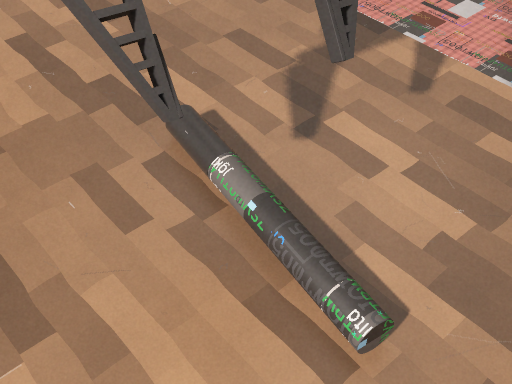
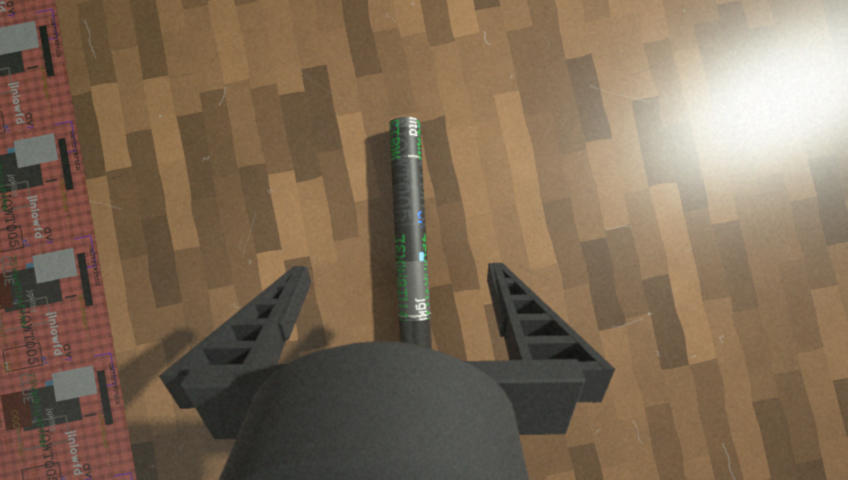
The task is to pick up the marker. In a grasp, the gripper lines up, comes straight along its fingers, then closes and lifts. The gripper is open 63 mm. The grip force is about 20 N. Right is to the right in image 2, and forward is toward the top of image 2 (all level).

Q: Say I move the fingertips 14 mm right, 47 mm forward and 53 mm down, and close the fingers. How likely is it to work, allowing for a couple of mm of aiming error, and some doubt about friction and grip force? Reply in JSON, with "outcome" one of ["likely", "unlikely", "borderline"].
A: {"outcome": "likely"}

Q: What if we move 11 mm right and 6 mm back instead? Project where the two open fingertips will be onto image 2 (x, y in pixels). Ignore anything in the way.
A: (340, 292) and (518, 289)

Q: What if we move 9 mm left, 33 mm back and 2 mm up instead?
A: (281, 368) and (463, 366)
